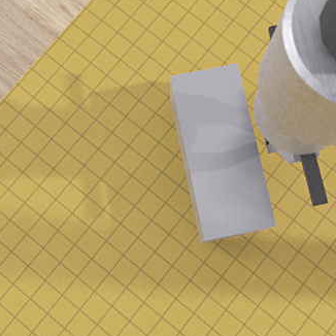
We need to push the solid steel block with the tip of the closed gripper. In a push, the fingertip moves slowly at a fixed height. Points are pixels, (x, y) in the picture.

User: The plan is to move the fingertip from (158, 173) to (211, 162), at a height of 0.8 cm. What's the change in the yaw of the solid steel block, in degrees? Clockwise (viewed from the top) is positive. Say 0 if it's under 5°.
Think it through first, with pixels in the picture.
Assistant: In the picture, it goes mostly right.
The center of mass is at (218, 156). Projected to the push's height, it's at (216, 161).
The push's line passes through the center of mass.
Pushing right, through the center of mass, slides it with almost no turn.
Answer: 0
